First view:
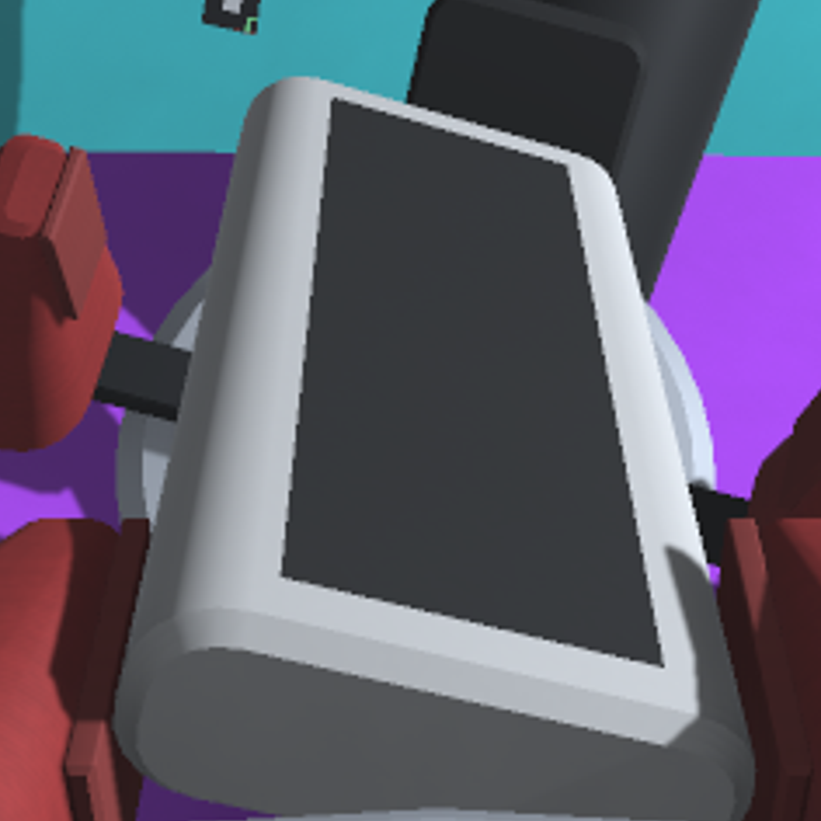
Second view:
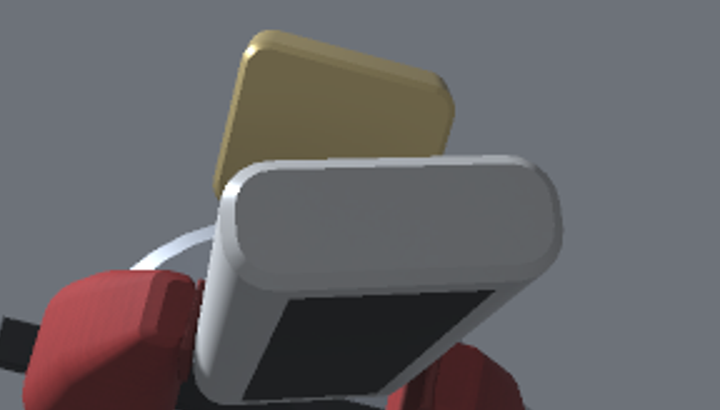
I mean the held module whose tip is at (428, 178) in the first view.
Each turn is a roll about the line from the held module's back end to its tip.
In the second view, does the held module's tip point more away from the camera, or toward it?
toward

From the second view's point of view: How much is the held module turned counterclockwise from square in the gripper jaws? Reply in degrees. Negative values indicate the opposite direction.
17.1

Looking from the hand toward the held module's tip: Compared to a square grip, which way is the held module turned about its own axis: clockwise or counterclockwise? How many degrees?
17.1 deg clockwise

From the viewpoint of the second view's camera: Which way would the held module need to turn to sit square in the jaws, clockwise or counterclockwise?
clockwise

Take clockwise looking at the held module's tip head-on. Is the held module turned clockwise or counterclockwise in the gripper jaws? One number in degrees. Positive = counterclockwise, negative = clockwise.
17.1
